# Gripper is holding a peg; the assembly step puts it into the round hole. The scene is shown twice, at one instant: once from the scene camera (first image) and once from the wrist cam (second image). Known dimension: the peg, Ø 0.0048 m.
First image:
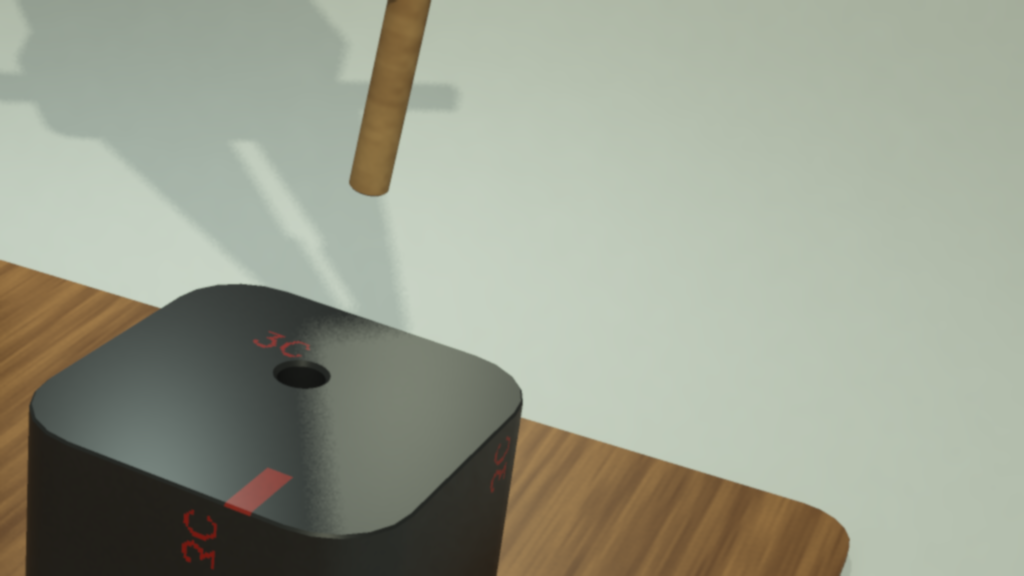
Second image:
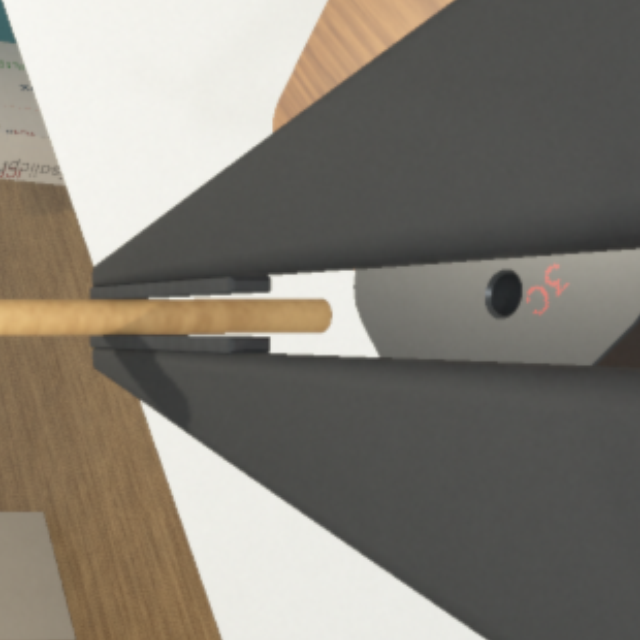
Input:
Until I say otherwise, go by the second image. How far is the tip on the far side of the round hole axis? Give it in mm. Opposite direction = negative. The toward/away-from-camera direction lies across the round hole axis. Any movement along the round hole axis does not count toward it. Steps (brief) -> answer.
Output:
The second image: tip at (324, 315), round hole at (503, 294)
The first image: tip at (368, 187), round hole at (301, 374)
Let g be the gap along the axis, d the offset away from the second image's camera, and s the offset downward in the second image
s ≈ 5.1 mm
In the second image it looks 22.0 mm out along the axis: 0.74 g + 0.67 d - 0.01 s = 22.0
In the first image it looks 22.5 mm out along the axis: 0.87 g - 0.47 d + 0.12 s = 22.5
Solving: g = 26.9 mm, d = 3.2 mm
Answer: 3.2
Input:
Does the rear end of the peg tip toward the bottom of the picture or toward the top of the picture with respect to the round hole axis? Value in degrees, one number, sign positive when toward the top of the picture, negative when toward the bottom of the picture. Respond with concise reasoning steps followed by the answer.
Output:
Tip at (324, 315)
30 mm back along its center line: (119, 316)
If it were straight, that would be at (128, 300)
The difference has a component of 17.4 px toward the bottom of the picture
At about 7.58 px/mm, that's 17.4 / 7.58 = 2.3 mm
Its rear end leans asin(2.3 / 30) = 4° that way, so its tip points toward the top of the picture
Answer: -4
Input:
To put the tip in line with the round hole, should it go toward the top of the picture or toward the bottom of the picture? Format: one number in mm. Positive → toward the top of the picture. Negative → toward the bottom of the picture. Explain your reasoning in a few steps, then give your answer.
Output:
Tip at (324, 315), round hole at (503, 294)
Gap along the axis ≈ 26.8 mm
Pushed straight in, it lands at (481, 328)
Its miss has a component of 35.6 px toward the bottom of the picture
Scale that way ≈ 6.99 px/mm
Offset = 35.6 / 6.99 = 5.1 mm
Answer: 5.1
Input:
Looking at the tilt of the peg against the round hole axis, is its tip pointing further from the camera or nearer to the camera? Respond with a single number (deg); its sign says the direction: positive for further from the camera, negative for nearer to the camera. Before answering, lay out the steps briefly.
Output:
If it were straight, the peg would be seen about 55° from end-on
It's seen about 60° from end-on
Its rear end leans 60 - 55 = 5° further from the camera, so its tip points nearer to the camera
Answer: -5
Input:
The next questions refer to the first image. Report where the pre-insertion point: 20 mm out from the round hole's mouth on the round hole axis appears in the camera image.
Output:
(315, 228)
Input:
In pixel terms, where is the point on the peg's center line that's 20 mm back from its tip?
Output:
(402, 32)
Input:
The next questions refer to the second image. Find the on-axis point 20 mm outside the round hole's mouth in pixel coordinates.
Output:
(385, 283)
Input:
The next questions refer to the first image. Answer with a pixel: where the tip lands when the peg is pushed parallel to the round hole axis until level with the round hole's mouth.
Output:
(347, 385)
